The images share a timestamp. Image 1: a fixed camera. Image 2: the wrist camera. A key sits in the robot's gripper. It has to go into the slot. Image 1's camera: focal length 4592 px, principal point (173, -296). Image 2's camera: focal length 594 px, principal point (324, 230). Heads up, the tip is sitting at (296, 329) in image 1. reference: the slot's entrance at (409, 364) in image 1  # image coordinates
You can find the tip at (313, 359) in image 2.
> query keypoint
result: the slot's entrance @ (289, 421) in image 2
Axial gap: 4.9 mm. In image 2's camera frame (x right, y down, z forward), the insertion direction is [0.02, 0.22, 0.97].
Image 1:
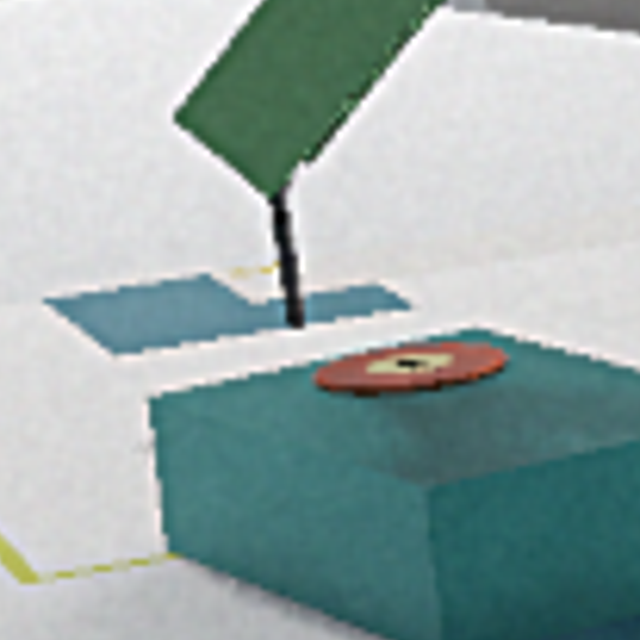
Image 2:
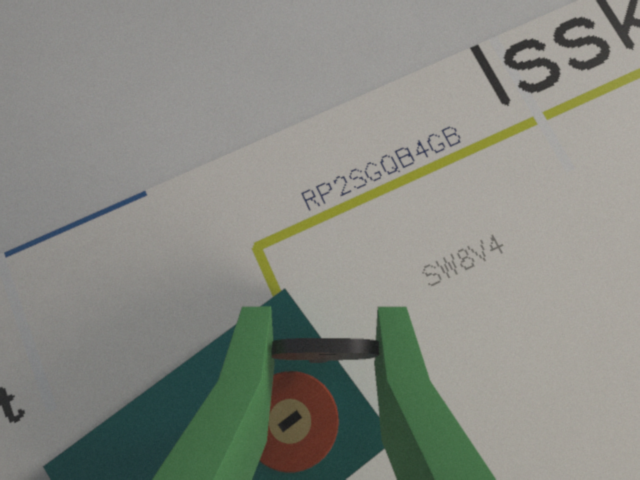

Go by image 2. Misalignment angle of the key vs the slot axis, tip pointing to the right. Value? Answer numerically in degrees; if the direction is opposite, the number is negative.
-6.6
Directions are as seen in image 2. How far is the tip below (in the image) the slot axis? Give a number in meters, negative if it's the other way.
-0.0173
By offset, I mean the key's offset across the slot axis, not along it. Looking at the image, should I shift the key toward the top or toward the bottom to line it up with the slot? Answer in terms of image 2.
Shift it toward the bottom of the image.
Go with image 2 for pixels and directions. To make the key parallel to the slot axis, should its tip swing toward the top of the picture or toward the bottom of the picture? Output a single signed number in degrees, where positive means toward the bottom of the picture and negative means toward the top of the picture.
-3.2
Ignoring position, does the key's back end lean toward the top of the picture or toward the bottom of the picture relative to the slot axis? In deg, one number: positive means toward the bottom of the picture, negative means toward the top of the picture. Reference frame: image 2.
-3.2
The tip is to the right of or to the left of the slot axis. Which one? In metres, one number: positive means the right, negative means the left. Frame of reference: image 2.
0.0070
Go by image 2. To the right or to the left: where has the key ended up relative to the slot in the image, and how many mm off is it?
To the right, 7.0 mm
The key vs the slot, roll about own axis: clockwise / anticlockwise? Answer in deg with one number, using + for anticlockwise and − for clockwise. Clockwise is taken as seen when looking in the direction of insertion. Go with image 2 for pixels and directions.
-36.6
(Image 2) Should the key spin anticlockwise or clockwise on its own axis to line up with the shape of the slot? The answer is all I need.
Anticlockwise
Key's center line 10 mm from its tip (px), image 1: (286, 260)
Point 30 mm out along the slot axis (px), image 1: (386, 157)
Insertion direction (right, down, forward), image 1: [0.12, 0.99, 0.05]
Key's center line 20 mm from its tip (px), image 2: (319, 354)
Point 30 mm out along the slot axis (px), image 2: (279, 432)
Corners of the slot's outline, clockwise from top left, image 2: (277, 424), (296, 409), (302, 417), (282, 432)
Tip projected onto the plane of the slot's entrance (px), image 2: (314, 359)
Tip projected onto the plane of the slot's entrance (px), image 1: (300, 362)
